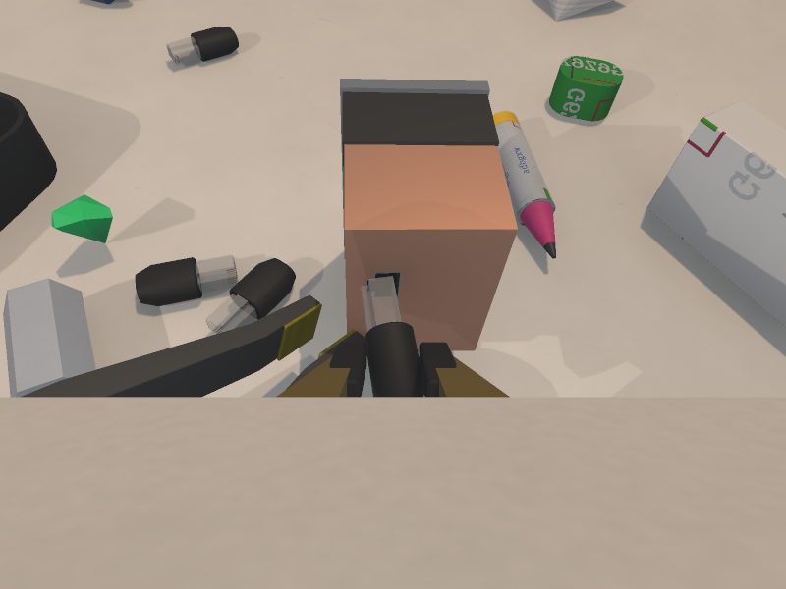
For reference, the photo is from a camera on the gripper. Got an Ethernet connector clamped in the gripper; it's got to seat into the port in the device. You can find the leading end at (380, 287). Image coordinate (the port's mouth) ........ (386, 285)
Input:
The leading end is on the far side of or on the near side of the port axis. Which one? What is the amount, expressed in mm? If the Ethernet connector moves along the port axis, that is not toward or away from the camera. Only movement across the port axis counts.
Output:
4.7 mm to the near side
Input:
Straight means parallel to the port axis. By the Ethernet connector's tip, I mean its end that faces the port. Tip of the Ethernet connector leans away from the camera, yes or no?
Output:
No
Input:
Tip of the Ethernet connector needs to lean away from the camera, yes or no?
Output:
Yes
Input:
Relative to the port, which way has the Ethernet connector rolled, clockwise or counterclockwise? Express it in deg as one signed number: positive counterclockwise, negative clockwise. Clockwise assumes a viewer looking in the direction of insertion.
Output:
2
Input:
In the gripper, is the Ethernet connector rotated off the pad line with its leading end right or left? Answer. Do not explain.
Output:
left
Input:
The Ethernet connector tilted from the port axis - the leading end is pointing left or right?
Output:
left
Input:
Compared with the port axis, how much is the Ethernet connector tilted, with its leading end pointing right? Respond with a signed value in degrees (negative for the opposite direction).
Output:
-6
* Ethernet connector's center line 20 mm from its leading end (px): (391, 352)
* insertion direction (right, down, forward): [-0.05, -0.82, 0.57]
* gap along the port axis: 3.9 mm
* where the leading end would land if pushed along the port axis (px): (380, 276)
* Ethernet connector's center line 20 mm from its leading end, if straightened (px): (383, 349)
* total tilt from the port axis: 9°
